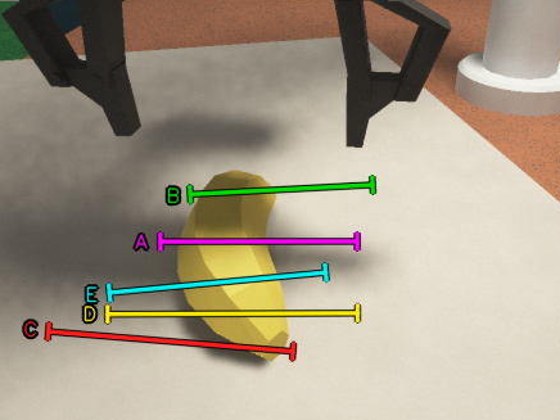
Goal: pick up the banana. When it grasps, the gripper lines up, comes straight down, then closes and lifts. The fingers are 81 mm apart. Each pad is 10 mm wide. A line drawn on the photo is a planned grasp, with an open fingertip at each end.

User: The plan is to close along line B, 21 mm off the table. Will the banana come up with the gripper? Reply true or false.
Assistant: false
